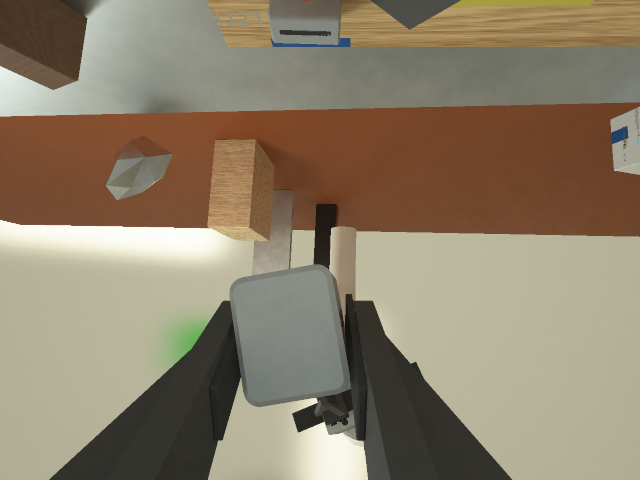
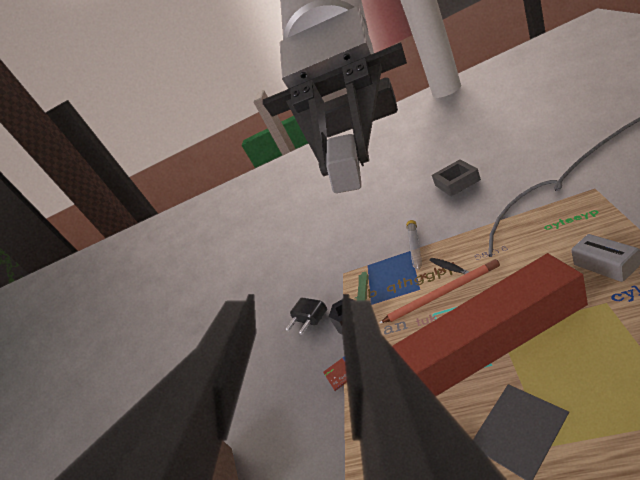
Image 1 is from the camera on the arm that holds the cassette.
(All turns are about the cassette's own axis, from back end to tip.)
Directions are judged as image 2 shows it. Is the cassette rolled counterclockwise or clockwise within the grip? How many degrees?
clockwise, 10°

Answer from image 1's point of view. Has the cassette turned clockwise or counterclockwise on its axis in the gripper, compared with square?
counterclockwise
